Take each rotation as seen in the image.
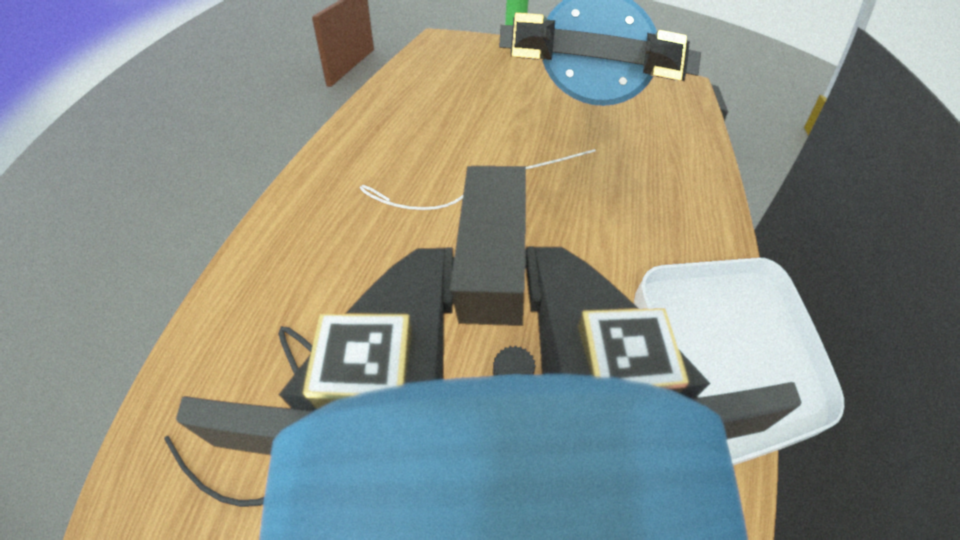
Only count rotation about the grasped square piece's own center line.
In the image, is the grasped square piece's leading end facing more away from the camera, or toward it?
away
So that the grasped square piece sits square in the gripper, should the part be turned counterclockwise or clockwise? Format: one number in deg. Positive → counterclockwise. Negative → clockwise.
-4
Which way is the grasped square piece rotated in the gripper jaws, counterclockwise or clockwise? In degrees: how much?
counterclockwise, 4°
